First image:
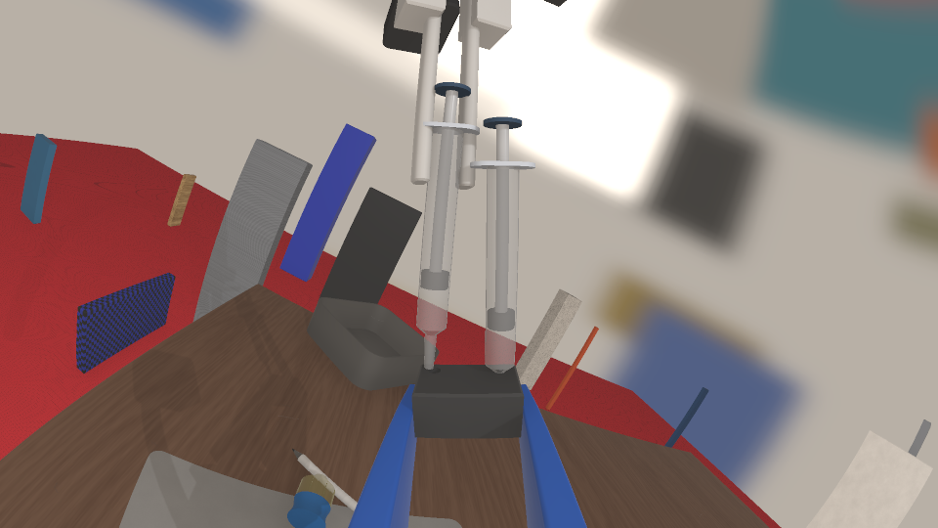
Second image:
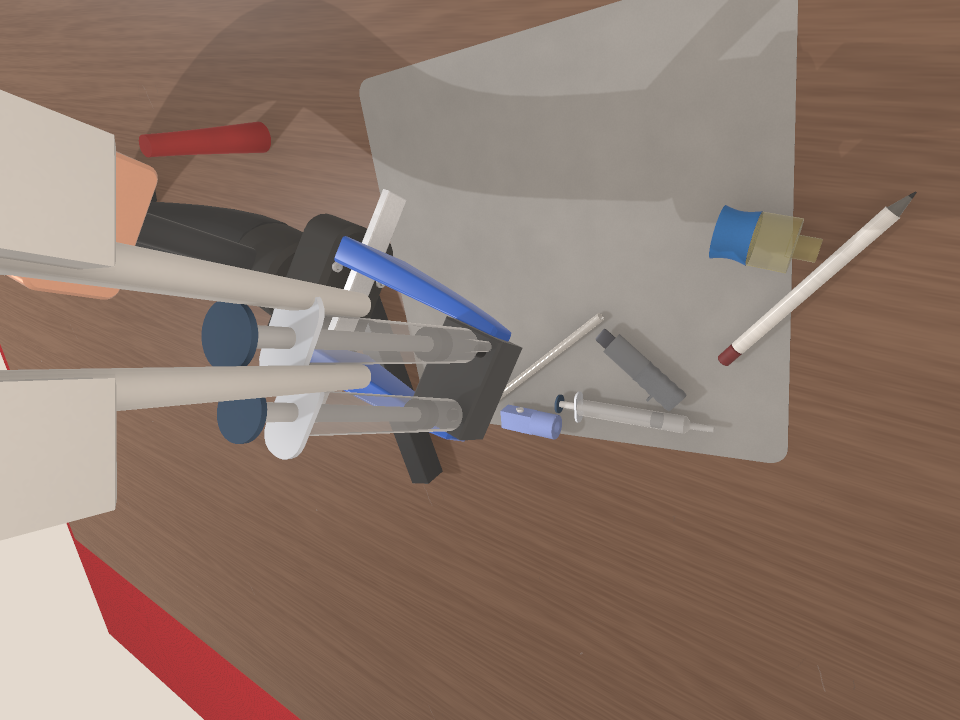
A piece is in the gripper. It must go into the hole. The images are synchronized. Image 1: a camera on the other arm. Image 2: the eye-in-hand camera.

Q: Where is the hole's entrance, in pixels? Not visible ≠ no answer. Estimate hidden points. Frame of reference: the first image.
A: (434, 370)
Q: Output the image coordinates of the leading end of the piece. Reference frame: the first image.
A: (428, 367)
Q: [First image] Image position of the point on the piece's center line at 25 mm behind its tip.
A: (432, 305)
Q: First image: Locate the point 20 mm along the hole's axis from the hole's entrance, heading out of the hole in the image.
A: (432, 321)
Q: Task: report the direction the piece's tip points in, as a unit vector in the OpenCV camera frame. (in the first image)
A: [-0.09, 0.99, 0.14]
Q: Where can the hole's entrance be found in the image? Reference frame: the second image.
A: (480, 350)
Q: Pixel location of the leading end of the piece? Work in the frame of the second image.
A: (486, 346)
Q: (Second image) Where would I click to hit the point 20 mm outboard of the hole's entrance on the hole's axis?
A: (451, 344)
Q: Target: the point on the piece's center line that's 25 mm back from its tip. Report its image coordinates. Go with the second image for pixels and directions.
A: (450, 345)
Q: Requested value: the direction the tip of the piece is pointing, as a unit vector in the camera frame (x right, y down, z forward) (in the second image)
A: [0.46, 0.00, 0.89]
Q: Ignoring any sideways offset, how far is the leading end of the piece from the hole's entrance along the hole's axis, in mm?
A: 0.3 mm
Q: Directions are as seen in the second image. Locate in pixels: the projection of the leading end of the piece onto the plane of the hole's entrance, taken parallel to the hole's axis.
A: (487, 346)
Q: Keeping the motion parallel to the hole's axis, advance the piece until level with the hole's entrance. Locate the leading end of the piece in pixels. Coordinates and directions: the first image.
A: (428, 368)
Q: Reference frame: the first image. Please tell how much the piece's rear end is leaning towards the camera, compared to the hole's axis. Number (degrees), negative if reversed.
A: -1
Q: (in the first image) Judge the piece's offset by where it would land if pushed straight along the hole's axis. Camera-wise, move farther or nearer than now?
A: Nearer
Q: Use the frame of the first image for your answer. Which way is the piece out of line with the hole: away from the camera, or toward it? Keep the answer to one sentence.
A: It is out of line away from the camera.
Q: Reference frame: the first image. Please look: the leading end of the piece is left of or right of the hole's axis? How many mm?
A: 2.2 mm left
